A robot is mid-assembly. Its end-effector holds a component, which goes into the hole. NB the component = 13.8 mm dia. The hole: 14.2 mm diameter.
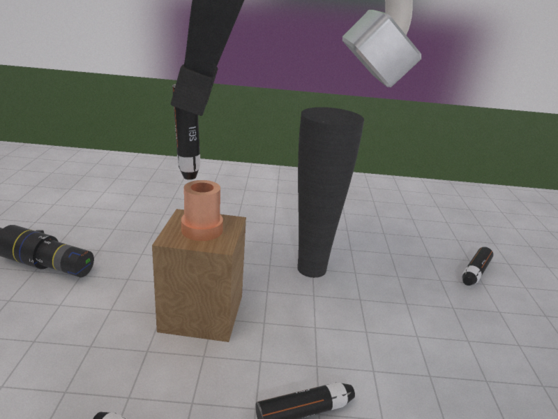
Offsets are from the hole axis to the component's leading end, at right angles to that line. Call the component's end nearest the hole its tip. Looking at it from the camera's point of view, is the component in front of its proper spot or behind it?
behind

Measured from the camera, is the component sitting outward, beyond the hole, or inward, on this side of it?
Outward

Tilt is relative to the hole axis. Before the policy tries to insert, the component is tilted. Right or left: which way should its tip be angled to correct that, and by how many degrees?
Left, 2 degrees

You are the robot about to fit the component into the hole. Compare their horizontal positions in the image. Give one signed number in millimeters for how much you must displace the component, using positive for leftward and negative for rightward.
-7.6 mm

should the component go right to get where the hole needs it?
yes
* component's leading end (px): [189, 177]
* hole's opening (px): [202, 187]
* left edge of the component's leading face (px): [183, 177]
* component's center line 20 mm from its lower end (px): [188, 147]
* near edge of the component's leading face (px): [189, 179]
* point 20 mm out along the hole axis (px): [202, 156]
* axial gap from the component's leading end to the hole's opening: 2.8 mm
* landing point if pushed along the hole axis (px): [190, 181]
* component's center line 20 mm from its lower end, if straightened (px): [189, 147]
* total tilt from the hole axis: 2 deg
